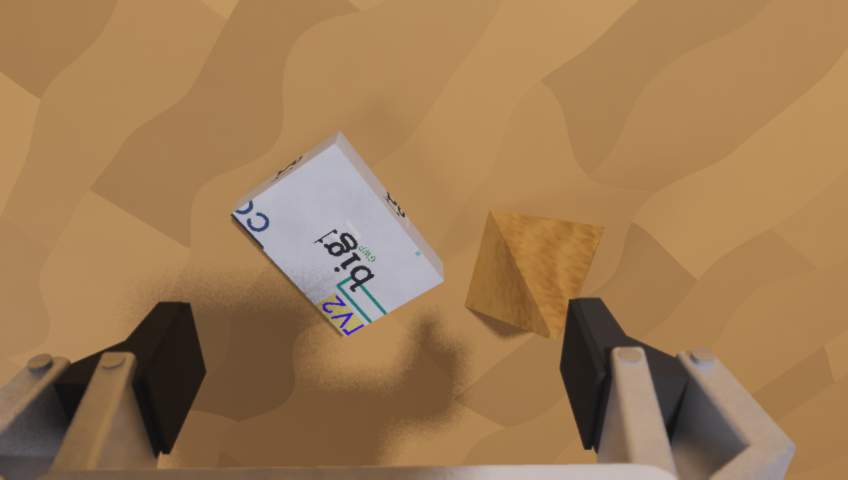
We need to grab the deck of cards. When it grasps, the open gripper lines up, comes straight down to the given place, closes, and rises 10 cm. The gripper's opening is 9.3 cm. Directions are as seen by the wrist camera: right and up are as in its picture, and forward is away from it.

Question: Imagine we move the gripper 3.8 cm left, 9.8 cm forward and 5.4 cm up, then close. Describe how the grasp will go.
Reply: The fingers miss it, and close on air.

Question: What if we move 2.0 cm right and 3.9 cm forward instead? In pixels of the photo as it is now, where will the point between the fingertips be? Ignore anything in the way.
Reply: (453, 316)

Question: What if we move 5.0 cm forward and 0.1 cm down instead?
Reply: (392, 315)

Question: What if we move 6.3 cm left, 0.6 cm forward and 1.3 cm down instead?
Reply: (146, 381)

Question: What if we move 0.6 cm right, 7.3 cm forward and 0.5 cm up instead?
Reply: (412, 292)

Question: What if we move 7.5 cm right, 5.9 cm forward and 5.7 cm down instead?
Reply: (605, 471)

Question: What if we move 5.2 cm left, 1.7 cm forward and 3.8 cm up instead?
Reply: (201, 191)

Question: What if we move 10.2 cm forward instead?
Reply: (398, 297)

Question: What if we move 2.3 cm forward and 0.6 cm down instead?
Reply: (387, 344)
